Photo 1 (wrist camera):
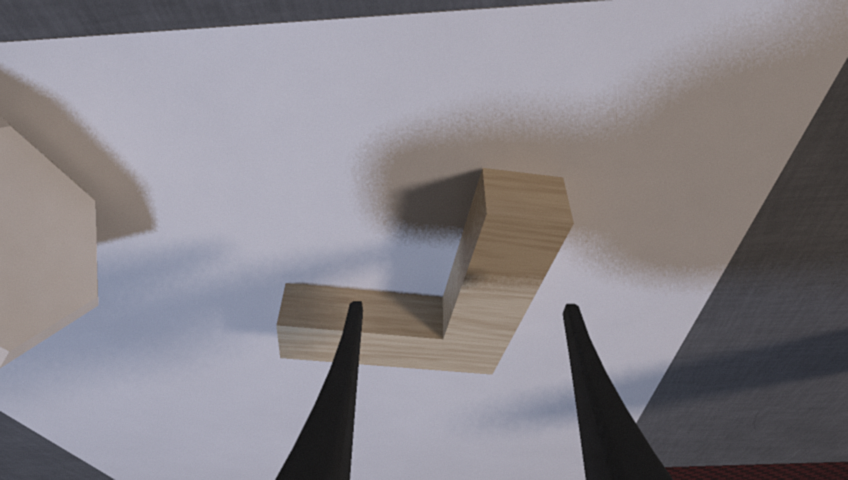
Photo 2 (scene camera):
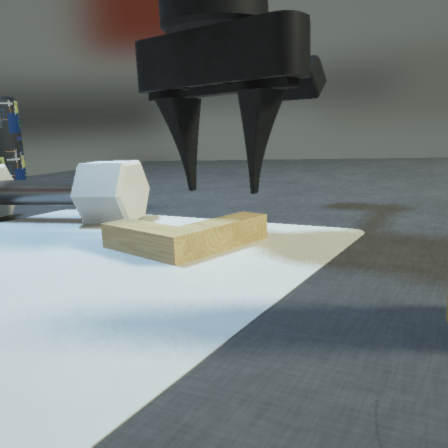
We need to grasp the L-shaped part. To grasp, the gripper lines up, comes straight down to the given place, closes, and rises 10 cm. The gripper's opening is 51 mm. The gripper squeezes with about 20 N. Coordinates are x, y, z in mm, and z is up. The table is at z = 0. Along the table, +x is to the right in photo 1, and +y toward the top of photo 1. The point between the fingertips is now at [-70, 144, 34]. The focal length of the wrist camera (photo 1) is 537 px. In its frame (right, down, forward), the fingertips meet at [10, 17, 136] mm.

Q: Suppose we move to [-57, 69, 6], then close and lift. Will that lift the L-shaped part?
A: No
